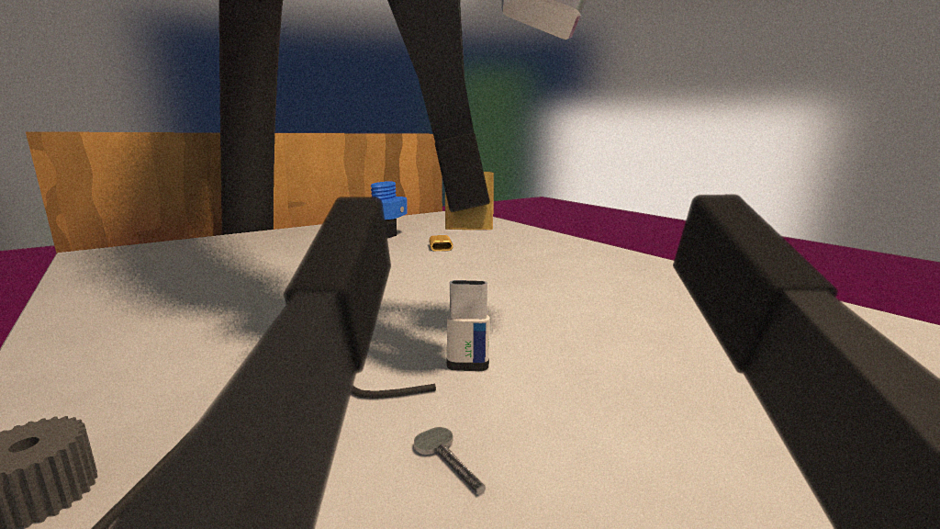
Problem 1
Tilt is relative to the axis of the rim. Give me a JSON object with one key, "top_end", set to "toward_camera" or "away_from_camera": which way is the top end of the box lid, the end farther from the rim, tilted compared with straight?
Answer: {"top_end": "away_from_camera"}

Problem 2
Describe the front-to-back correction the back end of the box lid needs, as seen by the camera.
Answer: Leaning toward the camera

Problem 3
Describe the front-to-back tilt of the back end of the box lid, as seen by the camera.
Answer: Leaning away from the camera
